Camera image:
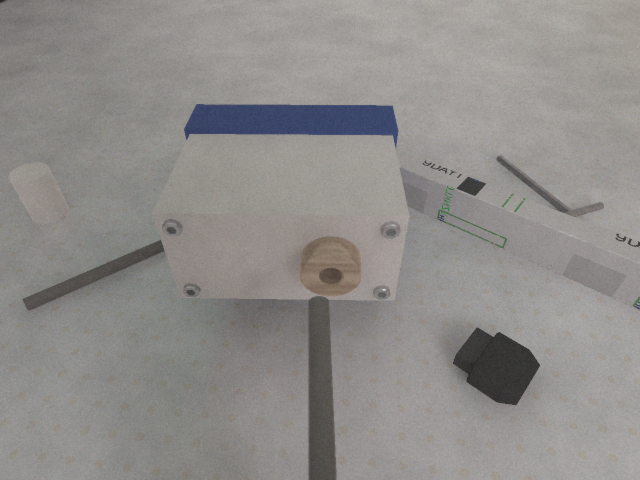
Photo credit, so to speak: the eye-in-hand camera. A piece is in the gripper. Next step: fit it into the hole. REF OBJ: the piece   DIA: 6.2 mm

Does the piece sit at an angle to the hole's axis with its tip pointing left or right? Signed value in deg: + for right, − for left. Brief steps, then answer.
Tip at (318, 302)
30 mm back along its center line: (320, 400)
If it were straight, that would be at (316, 397)
The difference has a component of 4.7 px right
At about 4.03 px/mm, that's 4.7 / 4.03 = 1.2 mm
Its rear end leans asin(1.2 / 30) = 2° that way, so its tip points left
Final answer: -2
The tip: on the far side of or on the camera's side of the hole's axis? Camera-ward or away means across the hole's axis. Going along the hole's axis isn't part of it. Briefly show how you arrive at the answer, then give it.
Tip at (318, 302), hole at (330, 277)
Gap along the axis ≈ 16.2 mm
Pushed straight in, it lands at (319, 263)
Its miss has a component of 13.7 px towards the camera
Scale that way ≈ 2.09 px/mm
Offset = 13.7 / 2.09 = 6.6 mm
Final answer: Camera's side
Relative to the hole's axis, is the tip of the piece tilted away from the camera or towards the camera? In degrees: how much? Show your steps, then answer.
Tip at (318, 302)
30 mm back along its center line: (320, 400)
If it were straight, that would be at (316, 397)
The difference has a component of 2.8 px away from the camera
At about 1.97 px/mm, that's 2.8 / 1.97 = 1.4 mm
Its rear end leans asin(1.4 / 30) = 3° that way, so its tip points towards the camera
Final answer: Towards, 3°
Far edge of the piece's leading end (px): (318, 308)
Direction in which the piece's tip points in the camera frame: [-0.02, -0.71, 0.70]
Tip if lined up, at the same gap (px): (330, 316)
